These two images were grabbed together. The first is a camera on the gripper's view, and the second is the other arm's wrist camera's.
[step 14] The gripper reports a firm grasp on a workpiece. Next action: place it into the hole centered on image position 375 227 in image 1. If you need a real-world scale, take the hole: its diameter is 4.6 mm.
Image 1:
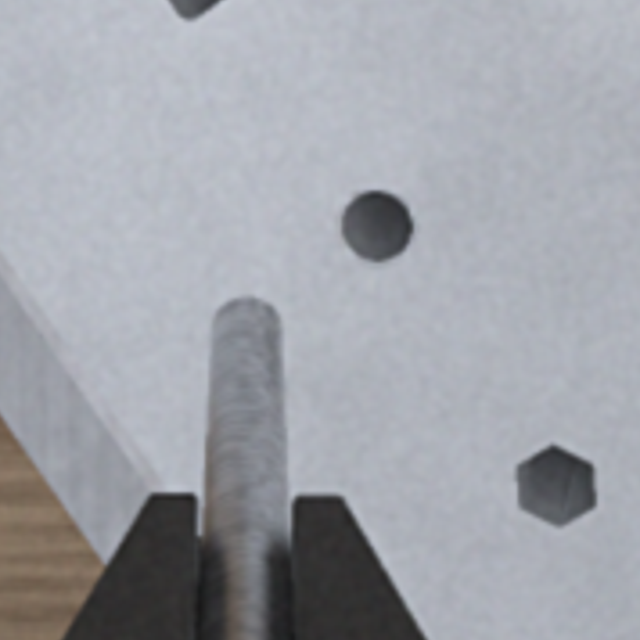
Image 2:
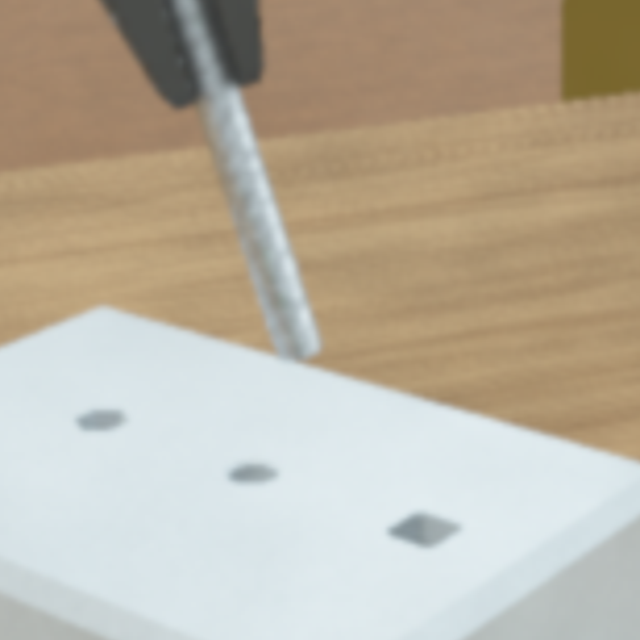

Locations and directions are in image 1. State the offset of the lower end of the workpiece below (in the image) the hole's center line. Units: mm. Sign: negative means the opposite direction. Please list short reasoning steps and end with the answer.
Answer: Leading end at (247, 327), hole at (375, 227)
Gap along the axis ≈ 8.9 mm
Pushed straight in, it lands at (279, 296)
Its miss has a component of 74.5 px toward the bottom of the picture
Scale that way ≈ 15.26 px/mm
Offset = 74.5 / 15.26 = 4.9 mm
Answer: 4.9
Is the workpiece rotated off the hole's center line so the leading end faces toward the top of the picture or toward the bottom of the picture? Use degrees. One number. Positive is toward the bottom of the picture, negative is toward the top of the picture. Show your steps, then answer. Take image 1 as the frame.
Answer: Leading end at (247, 327)
30 mm back along its center line: (245, 606)
If it were straight, that would be at (89, 478)
The difference has a component of 124.2 px toward the bottom of the picture
At about 20.86 px/mm, that's 124.2 / 20.86 = 6.0 mm
Its rear end leans asin(6.0 / 30) = 12° that way, so its leading end points toward the top of the picture
Answer: -12
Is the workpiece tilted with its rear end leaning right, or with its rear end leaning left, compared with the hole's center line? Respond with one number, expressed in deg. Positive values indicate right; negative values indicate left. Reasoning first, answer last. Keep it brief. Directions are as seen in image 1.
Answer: Leading end at (247, 327)
30 mm back along its center line: (245, 606)
If it were straight, that would be at (89, 478)
The difference has a component of 147.8 px right
At about 21.24 px/mm, that's 147.8 / 21.24 = 7.0 mm
Its rear end leans asin(7.0 / 30) = 13° that way, so its leading end points left
Answer: 13
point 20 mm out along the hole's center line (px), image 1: (311, 293)
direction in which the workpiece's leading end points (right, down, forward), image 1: [0.04, -0.40, 0.92]
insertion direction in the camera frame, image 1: [0.28, -0.20, 0.94]
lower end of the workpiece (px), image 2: (302, 354)
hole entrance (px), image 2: (252, 471)
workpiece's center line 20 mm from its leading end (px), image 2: (234, 150)
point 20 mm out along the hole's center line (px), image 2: (241, 266)
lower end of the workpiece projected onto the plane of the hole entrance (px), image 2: (305, 441)
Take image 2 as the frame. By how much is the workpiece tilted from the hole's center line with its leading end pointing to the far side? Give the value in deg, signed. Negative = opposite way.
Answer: -9
